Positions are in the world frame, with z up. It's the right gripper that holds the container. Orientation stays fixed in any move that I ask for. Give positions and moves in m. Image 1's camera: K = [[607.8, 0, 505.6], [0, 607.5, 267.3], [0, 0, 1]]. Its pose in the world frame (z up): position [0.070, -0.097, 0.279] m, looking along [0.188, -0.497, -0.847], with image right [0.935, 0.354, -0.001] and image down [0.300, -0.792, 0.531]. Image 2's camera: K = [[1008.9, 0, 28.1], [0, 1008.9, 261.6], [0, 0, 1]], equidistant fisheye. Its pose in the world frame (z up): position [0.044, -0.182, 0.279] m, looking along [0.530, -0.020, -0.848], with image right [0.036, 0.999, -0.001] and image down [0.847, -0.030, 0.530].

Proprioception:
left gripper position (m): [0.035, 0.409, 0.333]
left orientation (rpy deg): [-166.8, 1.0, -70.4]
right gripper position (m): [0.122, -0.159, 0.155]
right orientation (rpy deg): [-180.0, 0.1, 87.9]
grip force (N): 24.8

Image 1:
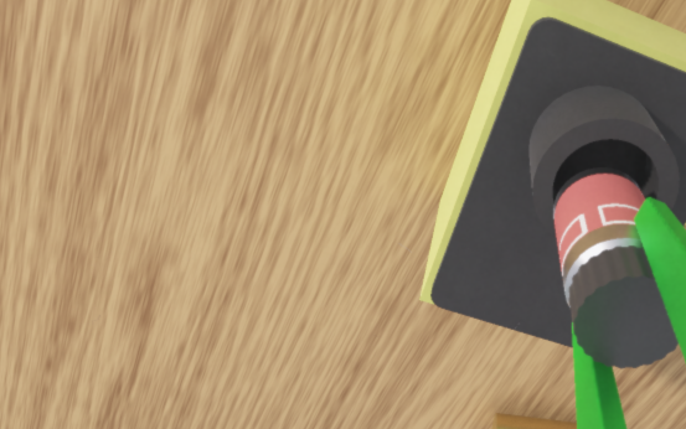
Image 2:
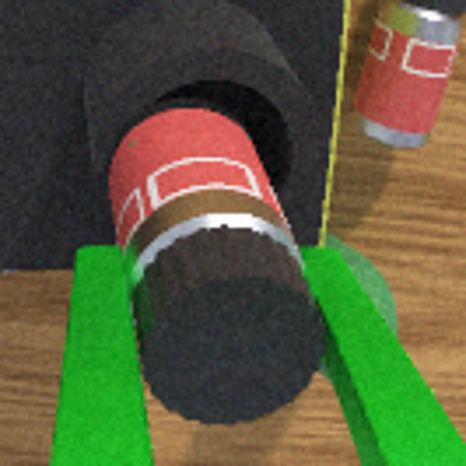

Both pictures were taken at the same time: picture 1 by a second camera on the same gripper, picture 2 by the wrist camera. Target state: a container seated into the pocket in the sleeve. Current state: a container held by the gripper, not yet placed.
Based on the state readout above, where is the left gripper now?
[0.035, 0.409, 0.333]
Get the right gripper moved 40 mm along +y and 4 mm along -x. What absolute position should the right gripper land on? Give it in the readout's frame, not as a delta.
[0.118, -0.119, 0.155]
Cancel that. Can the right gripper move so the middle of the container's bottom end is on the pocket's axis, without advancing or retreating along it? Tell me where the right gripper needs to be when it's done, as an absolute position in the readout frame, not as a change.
[0.122, -0.154, 0.155]
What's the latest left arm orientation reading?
[-166.8, 1.0, -70.4]
